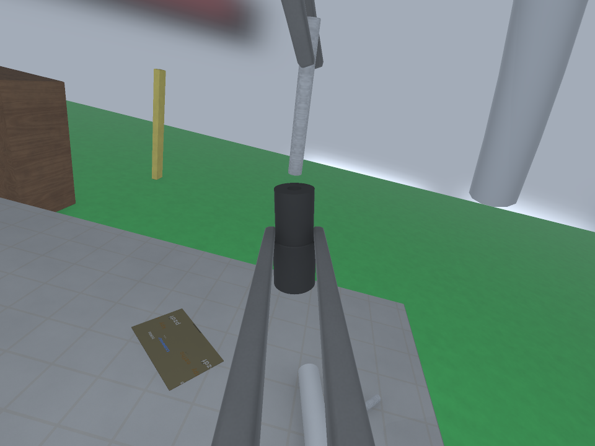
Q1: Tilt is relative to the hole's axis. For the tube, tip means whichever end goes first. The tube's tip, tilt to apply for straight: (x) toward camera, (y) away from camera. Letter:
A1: x
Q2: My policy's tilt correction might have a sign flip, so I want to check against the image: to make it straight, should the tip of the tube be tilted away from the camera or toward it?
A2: The tip should be tilted toward the camera.
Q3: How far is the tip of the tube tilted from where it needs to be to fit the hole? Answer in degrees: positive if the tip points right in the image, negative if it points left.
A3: -6.2°
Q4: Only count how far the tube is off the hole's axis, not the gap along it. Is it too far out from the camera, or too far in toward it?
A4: Too far out from the camera, 6.8 mm.
